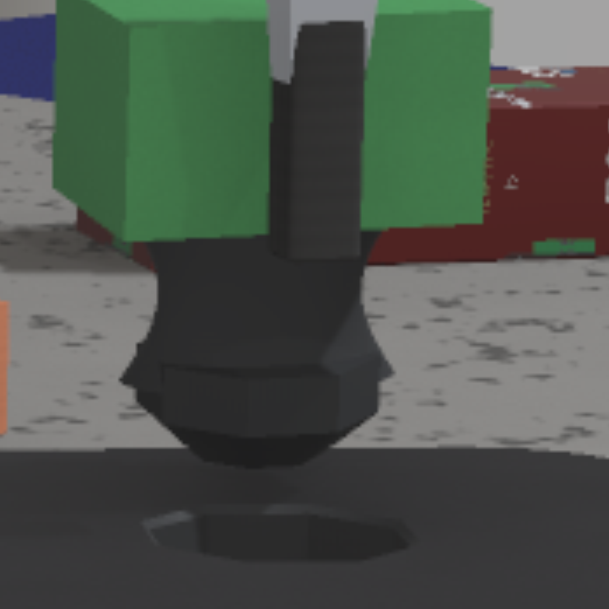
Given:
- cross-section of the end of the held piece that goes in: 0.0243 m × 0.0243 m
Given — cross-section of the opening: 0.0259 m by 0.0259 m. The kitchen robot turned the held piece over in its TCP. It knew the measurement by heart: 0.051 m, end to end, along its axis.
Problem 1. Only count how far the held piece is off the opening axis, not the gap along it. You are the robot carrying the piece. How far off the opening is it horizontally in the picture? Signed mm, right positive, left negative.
-3.0 mm
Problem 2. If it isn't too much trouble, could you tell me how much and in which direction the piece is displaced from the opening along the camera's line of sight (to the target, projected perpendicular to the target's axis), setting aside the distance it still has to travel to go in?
23.9 mm away from the camera
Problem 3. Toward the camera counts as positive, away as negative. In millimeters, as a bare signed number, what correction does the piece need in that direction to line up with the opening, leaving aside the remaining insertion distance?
23.9
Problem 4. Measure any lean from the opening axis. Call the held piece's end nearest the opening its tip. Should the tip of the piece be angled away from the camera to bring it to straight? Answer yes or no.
no
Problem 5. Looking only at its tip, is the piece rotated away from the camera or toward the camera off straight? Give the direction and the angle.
Away from the camera, 4.1°
